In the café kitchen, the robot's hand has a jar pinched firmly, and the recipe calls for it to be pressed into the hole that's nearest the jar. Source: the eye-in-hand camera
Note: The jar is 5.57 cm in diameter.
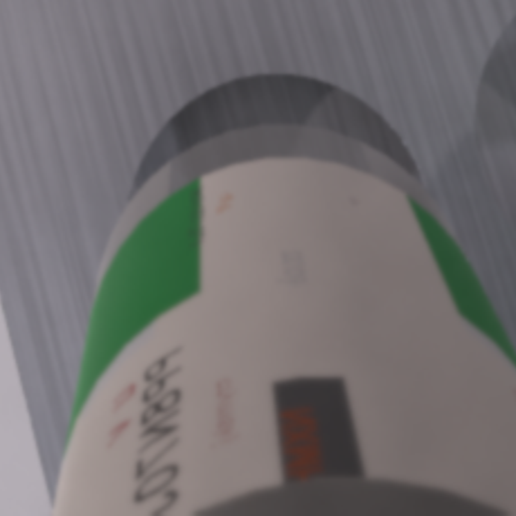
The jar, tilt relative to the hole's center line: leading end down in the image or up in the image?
Up
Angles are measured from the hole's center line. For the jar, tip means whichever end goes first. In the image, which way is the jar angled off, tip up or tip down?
Tip up
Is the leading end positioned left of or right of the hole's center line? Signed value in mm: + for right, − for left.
-2
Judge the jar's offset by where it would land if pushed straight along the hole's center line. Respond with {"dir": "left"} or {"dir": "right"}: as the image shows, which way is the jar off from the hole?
{"dir": "left"}
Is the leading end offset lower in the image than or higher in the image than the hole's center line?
Higher
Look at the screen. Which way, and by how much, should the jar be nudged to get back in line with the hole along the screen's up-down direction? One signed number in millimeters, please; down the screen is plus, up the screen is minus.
+1 mm
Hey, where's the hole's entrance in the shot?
(279, 233)
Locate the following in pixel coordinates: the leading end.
(282, 308)
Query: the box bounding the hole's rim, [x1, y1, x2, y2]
[126, 74, 434, 398]
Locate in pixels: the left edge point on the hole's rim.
(125, 231)
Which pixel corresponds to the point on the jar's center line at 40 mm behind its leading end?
(306, 473)
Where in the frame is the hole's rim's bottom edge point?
(282, 400)
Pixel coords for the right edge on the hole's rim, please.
(435, 235)
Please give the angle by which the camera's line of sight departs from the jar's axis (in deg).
25.4°
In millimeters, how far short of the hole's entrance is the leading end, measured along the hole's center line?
Hard to tell from nearly end-on: roughly 29 to 55 mm. A look from the side would settle it.
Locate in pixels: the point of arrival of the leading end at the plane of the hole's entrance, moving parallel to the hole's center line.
(267, 224)
